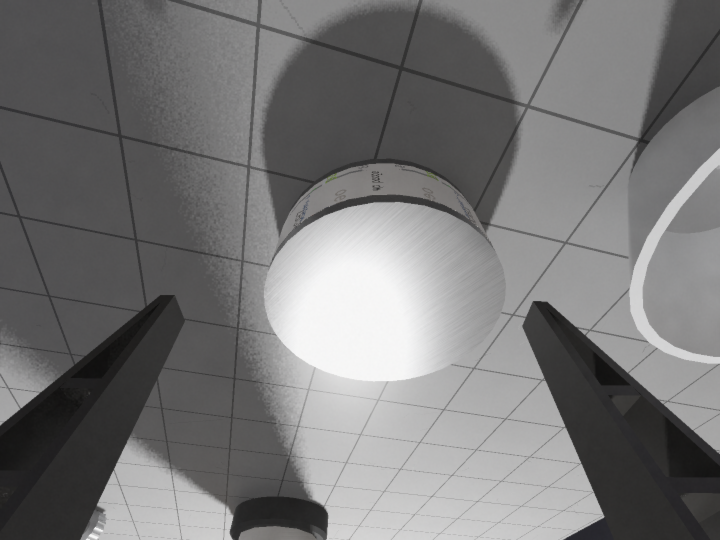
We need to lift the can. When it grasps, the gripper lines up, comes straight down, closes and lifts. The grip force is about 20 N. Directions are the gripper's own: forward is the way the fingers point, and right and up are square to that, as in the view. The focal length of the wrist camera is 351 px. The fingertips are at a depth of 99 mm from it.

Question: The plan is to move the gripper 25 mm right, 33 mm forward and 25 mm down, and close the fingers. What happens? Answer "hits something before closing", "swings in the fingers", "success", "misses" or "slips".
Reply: hits something before closing
